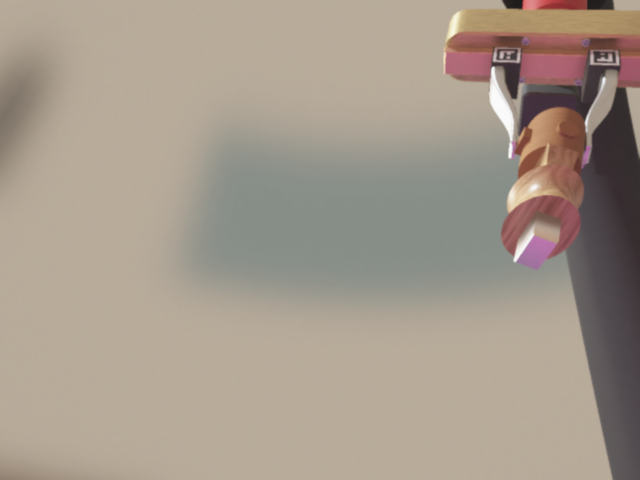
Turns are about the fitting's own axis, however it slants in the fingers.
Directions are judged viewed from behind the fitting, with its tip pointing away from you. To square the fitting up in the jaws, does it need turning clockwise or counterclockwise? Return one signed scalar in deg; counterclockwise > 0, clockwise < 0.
-17
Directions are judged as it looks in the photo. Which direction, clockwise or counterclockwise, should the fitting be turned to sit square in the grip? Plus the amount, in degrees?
17 degrees counterclockwise
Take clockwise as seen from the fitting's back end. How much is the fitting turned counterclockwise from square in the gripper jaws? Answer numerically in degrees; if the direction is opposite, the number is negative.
+17
